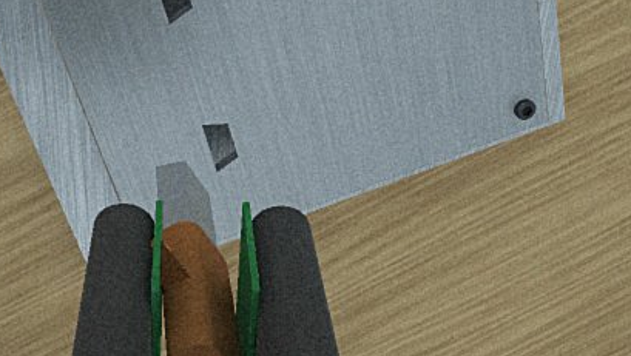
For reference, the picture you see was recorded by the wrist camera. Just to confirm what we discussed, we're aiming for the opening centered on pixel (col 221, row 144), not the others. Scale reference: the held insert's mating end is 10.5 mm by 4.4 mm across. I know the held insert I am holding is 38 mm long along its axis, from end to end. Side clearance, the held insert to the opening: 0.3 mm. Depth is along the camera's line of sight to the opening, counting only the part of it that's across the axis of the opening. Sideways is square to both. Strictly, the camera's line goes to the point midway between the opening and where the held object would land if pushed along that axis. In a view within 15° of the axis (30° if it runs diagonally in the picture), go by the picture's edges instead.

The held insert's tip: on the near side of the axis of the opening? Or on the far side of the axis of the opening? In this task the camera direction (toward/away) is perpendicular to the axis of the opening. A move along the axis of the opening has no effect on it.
near side

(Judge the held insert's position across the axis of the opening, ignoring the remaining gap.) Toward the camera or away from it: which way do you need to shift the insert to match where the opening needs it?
Away

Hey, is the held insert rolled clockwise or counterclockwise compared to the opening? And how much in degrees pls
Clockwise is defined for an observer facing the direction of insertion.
counterclockwise, 14°

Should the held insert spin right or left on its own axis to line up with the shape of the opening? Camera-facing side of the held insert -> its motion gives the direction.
right

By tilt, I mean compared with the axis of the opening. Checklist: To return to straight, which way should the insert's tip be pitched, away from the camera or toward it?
The tip should be pitched 4° away from the camera.

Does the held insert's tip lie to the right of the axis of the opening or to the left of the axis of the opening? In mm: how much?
left, 8.4 mm

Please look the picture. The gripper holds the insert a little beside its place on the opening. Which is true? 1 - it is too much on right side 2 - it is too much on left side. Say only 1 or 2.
2

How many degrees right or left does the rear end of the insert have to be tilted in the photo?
9° right.

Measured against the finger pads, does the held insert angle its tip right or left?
left
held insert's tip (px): (184, 182)
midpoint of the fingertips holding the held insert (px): (200, 267)
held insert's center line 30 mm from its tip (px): (202, 329)
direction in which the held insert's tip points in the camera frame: [-0.08, -0.52, 0.85]
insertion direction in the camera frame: [-0.20, -0.42, 0.89]
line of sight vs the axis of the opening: 31°
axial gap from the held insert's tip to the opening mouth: 29.0 mm
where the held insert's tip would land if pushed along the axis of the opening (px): (155, 103)
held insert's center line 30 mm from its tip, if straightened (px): (230, 305)
